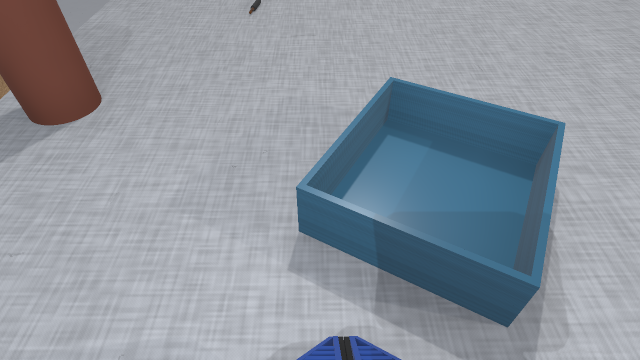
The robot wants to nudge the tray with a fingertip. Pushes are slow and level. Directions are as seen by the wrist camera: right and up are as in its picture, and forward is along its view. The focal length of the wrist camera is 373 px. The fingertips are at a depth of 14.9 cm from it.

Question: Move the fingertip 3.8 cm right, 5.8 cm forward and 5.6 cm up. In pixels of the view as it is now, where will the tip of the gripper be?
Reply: [406, 206]

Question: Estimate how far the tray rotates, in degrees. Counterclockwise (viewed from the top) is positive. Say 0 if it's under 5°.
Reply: 0
